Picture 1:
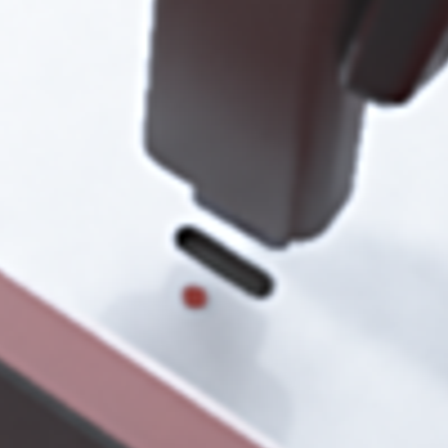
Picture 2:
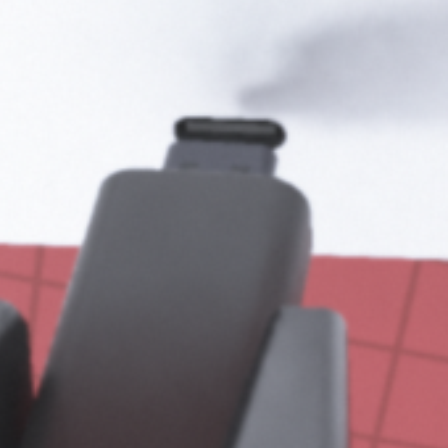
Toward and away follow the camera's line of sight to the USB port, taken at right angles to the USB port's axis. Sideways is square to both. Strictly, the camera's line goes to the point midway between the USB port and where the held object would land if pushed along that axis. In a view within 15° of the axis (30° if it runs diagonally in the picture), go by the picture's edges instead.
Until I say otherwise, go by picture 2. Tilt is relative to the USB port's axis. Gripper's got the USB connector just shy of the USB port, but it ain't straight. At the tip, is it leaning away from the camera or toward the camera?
Toward

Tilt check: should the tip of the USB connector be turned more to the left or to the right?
left

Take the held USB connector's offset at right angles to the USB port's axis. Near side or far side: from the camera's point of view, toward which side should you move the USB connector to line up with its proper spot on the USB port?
Far side
